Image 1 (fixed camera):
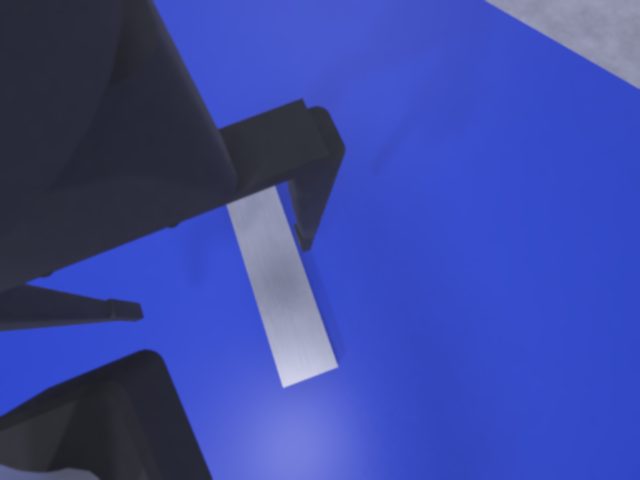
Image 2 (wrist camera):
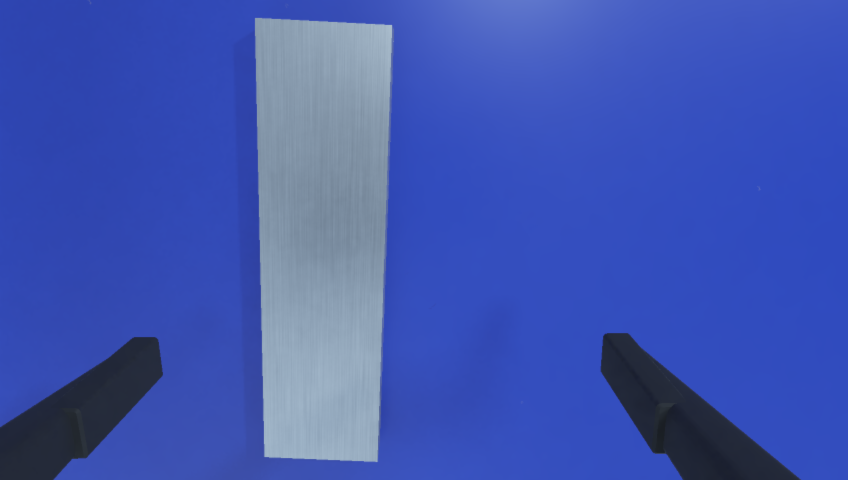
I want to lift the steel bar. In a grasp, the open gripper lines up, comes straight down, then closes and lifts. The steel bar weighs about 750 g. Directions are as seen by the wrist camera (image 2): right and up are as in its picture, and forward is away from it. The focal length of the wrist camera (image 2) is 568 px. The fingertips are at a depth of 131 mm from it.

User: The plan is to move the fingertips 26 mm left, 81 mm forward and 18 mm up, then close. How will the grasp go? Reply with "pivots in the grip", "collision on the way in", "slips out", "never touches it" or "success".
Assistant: success

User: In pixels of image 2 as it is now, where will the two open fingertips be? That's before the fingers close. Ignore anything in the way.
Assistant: [191, 264] and [463, 262]

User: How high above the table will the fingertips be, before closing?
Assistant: 8 mm
